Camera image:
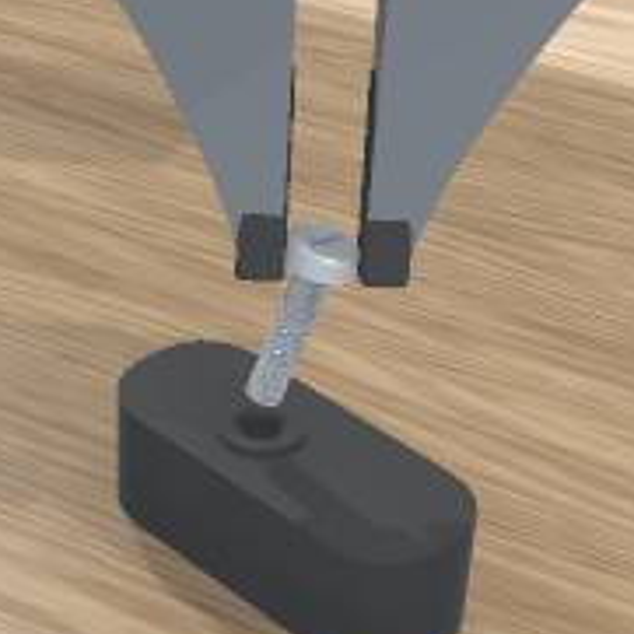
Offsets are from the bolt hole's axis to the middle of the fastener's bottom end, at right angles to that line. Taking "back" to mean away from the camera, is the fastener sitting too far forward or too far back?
too far forward
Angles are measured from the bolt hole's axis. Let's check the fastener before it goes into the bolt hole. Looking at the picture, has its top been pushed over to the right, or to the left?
Right
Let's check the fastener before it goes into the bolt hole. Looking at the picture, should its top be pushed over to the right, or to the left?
Left
